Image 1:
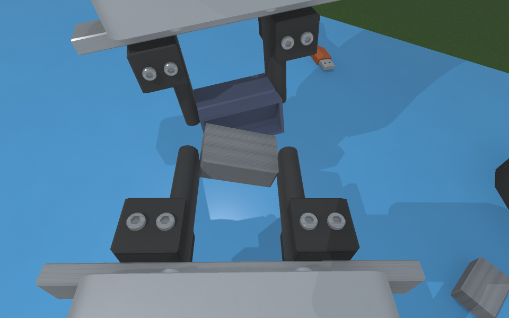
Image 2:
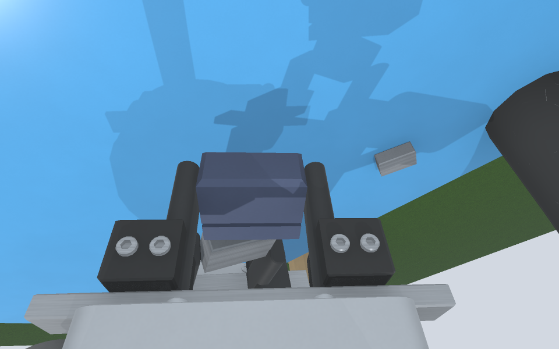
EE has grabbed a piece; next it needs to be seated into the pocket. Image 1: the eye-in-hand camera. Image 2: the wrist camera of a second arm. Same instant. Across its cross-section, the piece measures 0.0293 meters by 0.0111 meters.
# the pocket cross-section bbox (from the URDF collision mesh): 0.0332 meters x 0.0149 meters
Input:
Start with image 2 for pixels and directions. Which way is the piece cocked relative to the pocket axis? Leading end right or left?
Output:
right
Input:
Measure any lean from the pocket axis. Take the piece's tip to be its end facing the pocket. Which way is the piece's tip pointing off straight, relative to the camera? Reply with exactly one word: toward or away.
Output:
toward
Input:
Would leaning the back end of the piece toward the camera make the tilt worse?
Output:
No
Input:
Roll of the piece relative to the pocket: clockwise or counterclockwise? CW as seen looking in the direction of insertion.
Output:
clockwise
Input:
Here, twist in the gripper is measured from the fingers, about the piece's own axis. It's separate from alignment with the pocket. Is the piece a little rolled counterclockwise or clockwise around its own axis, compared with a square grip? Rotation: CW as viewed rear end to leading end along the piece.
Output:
clockwise
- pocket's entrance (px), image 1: [244, 126]
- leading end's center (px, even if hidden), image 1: [238, 137]
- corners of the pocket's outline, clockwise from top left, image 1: [203, 121], [279, 102], [281, 130], [211, 148]
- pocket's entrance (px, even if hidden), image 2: [252, 221]
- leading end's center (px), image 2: [242, 231]
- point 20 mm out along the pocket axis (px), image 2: [252, 251]
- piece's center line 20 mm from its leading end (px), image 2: [232, 253]
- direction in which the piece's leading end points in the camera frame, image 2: [0.30, -0.63, -0.71]
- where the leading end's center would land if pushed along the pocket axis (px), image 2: [242, 221]
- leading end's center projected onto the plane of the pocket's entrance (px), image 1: [235, 129]
